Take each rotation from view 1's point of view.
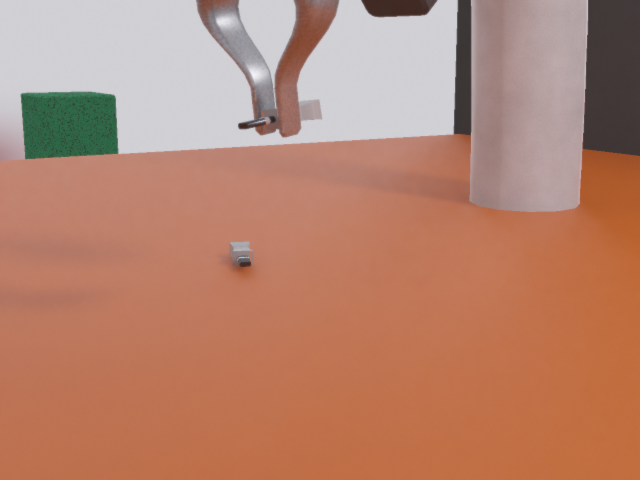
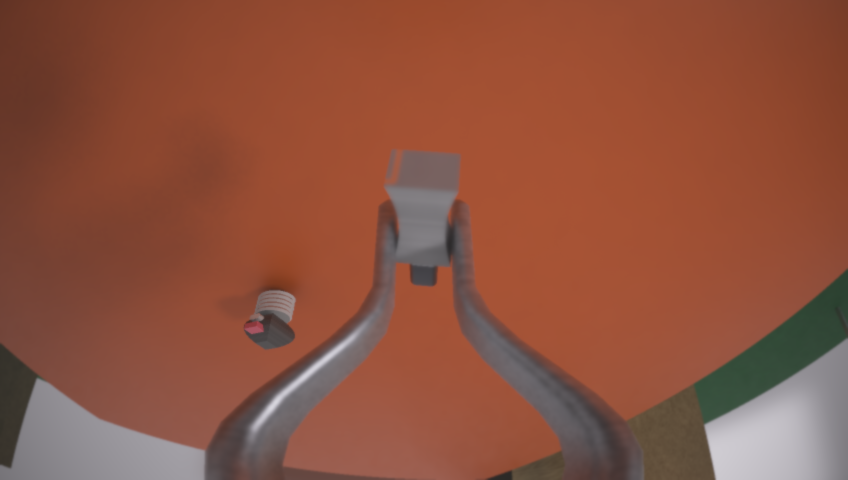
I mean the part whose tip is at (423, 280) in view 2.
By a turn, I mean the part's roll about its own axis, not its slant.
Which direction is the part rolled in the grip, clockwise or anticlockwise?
Anticlockwise
